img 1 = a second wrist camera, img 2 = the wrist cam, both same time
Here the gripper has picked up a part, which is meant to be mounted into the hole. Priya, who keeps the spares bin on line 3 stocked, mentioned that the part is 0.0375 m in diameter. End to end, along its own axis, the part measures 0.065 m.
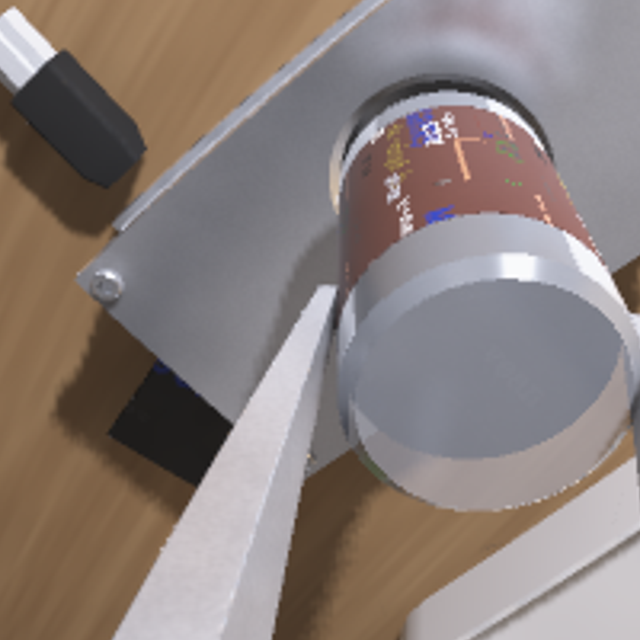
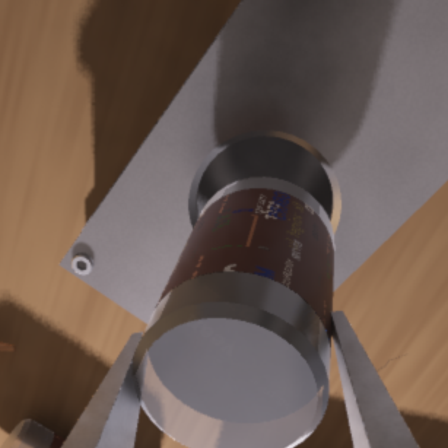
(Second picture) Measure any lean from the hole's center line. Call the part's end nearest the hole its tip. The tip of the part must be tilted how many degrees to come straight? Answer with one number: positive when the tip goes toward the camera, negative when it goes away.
-2°
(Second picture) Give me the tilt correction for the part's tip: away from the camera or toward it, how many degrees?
Away from the camera, 2°
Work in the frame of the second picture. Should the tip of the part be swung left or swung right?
It should be swung left.
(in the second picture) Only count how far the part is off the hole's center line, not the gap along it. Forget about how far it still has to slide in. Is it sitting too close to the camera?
No
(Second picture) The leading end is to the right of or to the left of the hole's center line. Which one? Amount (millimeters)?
Right, 0.4 mm
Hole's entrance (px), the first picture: (442, 181)
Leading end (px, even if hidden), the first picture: (444, 189)
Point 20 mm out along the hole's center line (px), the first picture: (441, 226)
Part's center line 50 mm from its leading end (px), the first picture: (480, 336)
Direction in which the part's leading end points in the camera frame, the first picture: [-0.12, -0.53, 0.84]
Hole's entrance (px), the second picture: (264, 209)
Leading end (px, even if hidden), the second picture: (264, 242)
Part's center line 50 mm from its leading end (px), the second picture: (238, 347)
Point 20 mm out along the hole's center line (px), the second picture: (263, 237)
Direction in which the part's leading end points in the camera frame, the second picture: [0.14, -0.58, 0.80]
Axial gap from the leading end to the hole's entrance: 13.5 mm
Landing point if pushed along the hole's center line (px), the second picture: (265, 223)
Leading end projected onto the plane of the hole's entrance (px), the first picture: (445, 161)
